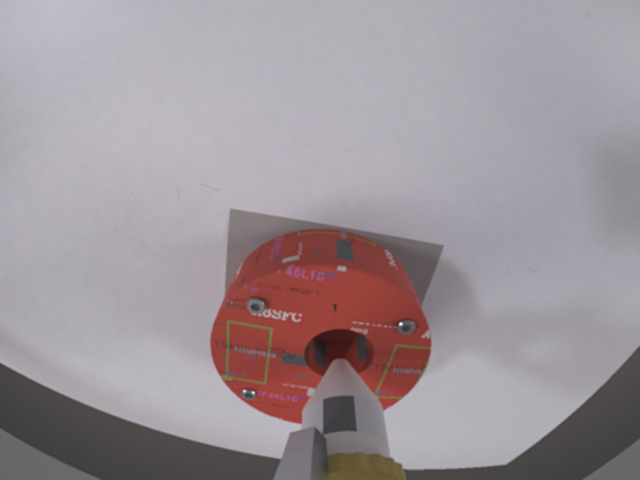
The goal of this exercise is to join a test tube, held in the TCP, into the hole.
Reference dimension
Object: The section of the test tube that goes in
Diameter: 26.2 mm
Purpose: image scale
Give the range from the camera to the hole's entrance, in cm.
13.4 cm

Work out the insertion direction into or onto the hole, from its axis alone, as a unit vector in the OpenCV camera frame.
[0.00, -0.43, 0.90]

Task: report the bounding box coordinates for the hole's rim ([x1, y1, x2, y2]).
[304, 328, 373, 378]

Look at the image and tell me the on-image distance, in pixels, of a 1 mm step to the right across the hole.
2.6

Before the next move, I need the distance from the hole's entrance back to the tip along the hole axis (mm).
5 mm

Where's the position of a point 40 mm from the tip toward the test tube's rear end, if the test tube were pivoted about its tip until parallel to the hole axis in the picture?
(344, 457)

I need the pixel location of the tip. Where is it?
(340, 364)

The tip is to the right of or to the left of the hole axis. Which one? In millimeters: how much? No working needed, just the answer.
0 mm

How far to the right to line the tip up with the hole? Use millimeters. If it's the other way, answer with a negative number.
0

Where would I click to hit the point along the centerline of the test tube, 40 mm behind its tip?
(345, 457)

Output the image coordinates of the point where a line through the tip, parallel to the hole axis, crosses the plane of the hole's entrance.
(339, 356)

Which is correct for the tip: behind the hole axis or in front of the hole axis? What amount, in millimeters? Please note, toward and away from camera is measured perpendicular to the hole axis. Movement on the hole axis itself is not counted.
0 mm

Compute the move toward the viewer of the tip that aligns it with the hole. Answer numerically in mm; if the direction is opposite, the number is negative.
0

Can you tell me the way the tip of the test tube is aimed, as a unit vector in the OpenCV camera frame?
[0.00, -0.43, 0.90]

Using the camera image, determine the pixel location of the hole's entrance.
(339, 355)
